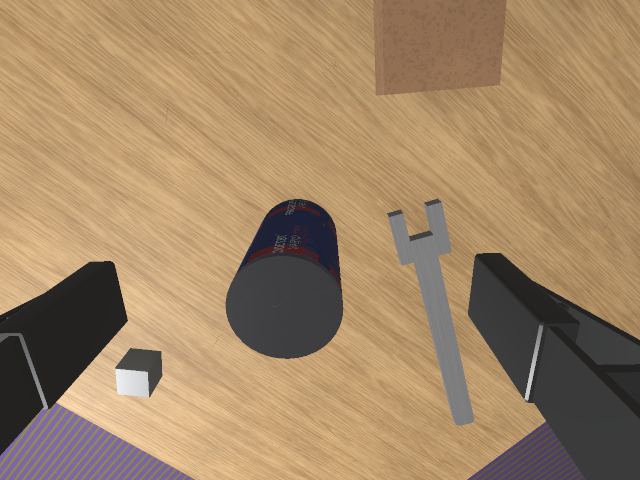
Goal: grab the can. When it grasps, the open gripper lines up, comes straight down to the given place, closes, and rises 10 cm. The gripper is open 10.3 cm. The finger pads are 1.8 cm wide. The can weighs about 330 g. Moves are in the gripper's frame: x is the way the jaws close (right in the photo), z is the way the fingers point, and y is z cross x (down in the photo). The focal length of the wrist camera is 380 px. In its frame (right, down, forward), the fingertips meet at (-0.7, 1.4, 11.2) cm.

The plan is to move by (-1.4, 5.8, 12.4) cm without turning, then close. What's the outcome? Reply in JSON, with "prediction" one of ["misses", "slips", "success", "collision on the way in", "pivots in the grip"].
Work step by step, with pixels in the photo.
Open fingertips: (213, 281) and (370, 278)
Their height above the table: 8.4 cm
Way in: clear.
The fingers overlap it by 3.8 cm from their tips.
Width at the pads: 6.5 cm
Once gripped, the pads press on it head-on.
Weight: about 330 g
Center of mass: (292, 265), 0.1 cm horizontally from the middle of where it's gripped
The pads can hold that.
Answer: {"prediction": "success"}

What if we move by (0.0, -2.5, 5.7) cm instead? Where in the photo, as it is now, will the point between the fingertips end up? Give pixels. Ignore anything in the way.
(301, 169)

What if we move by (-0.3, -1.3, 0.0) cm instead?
(282, 249)

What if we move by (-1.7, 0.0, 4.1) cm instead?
(260, 241)

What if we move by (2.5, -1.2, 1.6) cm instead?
(372, 230)
